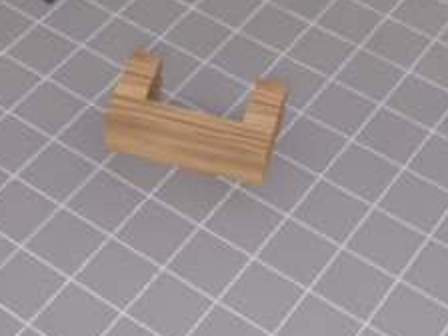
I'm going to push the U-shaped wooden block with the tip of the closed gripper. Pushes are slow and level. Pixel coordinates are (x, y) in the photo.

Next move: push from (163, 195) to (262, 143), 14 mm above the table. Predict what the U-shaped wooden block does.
It slides, and turns counterclockwise by about 20° (seen from above).
